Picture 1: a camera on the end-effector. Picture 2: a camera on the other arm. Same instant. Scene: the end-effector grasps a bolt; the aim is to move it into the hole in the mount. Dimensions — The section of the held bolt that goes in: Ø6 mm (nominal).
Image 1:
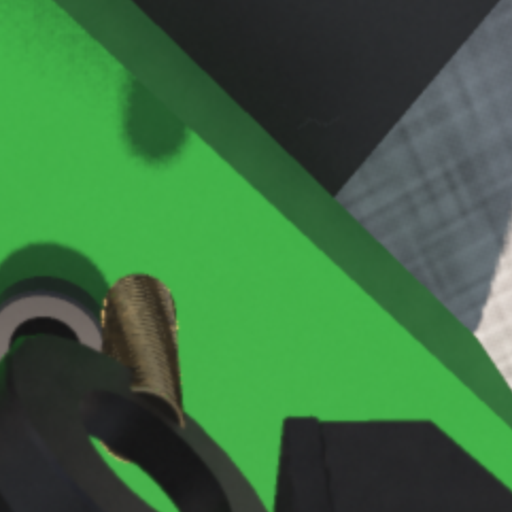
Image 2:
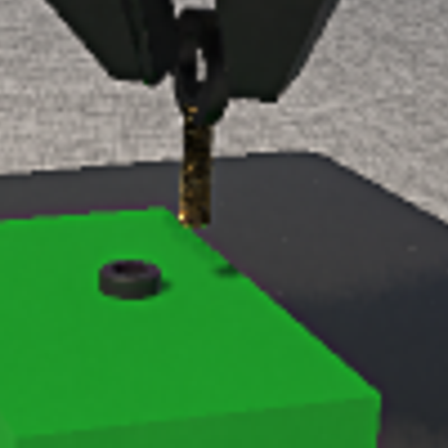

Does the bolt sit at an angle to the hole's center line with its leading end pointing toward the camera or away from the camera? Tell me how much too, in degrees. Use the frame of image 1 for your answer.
0 degrees
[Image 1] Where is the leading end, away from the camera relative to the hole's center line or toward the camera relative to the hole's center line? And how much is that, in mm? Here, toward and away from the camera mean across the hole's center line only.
Toward, 9 mm
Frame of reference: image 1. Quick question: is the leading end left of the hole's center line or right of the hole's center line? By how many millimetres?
Right, 8 mm
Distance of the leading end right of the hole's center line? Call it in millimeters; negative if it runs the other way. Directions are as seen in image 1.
8
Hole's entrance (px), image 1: [45, 350]
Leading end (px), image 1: [139, 305]
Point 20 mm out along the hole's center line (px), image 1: [25, 453]
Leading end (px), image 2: [194, 223]
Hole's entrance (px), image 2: [130, 268]
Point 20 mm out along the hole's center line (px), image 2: [132, 164]
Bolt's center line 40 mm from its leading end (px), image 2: [202, 8]
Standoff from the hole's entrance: 8 mm
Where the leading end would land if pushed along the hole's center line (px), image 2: [192, 266]
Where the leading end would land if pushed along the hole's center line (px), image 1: [140, 272]
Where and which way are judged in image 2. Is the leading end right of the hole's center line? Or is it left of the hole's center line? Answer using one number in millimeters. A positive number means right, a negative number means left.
12
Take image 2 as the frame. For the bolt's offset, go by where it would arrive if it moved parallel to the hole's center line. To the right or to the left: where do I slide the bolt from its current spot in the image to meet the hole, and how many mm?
To the left, 12 mm
